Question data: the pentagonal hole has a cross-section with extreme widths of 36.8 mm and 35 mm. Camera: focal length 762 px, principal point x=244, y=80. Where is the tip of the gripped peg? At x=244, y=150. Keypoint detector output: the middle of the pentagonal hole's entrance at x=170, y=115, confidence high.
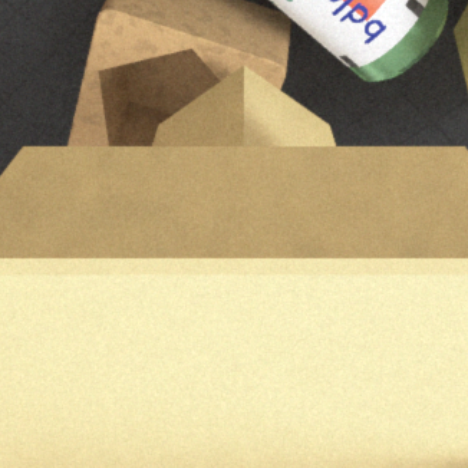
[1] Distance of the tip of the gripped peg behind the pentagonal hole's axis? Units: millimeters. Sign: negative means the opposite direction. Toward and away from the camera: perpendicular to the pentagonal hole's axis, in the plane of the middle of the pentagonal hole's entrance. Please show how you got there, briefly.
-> Tip at x=244, y=150, pentagonal hole at x=170, y=115
Gap along the axis ≈ 14.6 mm
Pushed straight in, it lands at x=250, y=110
Its miss has a component of 23.7 px toward the viewer
Scale that way ≈ 3.49 px/mm
Offset = 23.7 / 3.49 = 6.8 mm
So: -6.8
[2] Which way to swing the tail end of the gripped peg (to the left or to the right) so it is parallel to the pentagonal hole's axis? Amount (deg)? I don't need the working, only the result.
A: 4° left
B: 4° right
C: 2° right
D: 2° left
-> D
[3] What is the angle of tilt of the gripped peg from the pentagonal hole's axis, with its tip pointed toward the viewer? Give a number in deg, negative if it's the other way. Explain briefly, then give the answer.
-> If it were straight, the gripped peg would be seen about 39° from end-on
It's seen about 21° from end-on
Its tail end leans 39 - 21 = 18° toward the viewer, so its tip points away from the viewer
So: -18
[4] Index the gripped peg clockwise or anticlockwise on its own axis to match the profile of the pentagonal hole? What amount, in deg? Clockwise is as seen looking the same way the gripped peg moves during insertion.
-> 18° clockwise
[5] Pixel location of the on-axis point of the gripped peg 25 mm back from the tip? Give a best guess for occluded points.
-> x=244, y=202
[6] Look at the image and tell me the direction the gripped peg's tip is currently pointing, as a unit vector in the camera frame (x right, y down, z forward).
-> [0.00, -0.28, 0.96]
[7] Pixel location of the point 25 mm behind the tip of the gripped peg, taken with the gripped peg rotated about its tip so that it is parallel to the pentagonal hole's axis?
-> x=229, y=236
